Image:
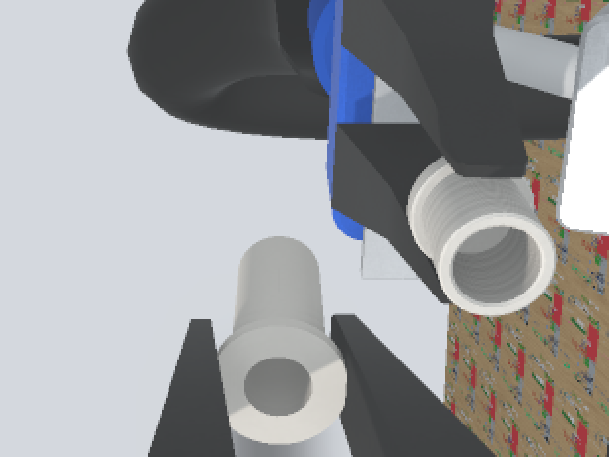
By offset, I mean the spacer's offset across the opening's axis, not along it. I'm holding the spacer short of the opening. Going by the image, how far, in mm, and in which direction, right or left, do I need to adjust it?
29 mm, right

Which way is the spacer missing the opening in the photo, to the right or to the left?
It's missing it to the left.
